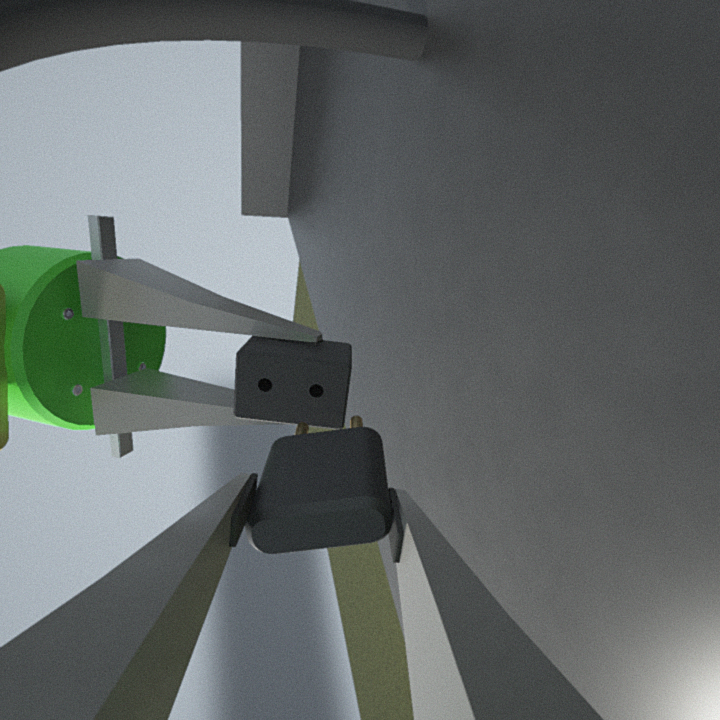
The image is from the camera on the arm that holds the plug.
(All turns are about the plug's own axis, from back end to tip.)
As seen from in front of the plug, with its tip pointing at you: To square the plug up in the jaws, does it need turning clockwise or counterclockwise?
counterclockwise

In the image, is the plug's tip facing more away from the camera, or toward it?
away

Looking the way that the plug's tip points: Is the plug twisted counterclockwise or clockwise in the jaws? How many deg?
counterclockwise, 15 degrees
